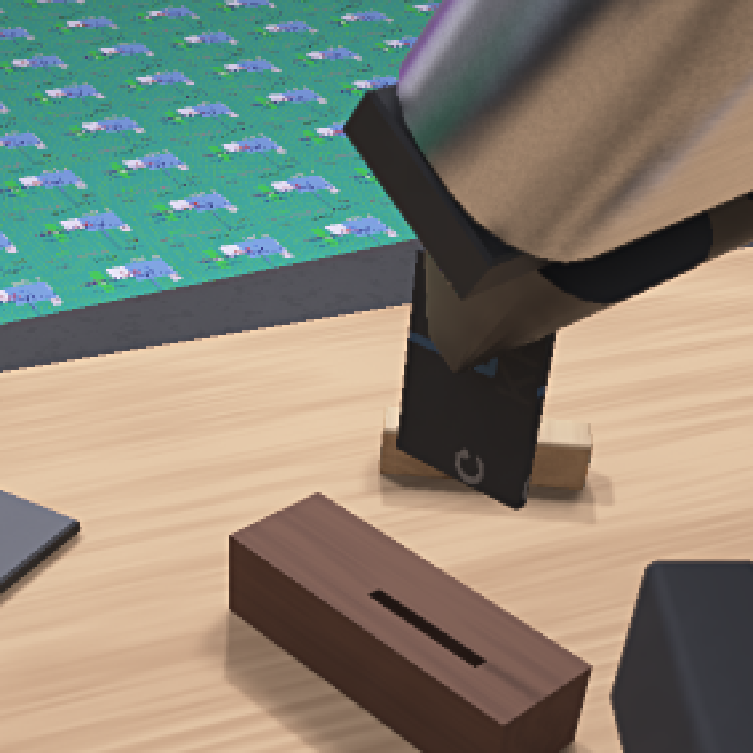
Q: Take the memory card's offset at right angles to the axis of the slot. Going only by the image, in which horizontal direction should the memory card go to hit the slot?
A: Leftward
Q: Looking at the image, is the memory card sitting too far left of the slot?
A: No
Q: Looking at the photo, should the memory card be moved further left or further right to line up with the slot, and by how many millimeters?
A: Further left, 1.9 mm
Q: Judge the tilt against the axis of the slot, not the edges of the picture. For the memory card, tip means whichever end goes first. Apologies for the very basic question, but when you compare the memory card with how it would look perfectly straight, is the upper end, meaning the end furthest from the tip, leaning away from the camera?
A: Yes
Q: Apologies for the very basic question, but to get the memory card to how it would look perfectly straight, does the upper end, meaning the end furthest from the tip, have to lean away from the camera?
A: No
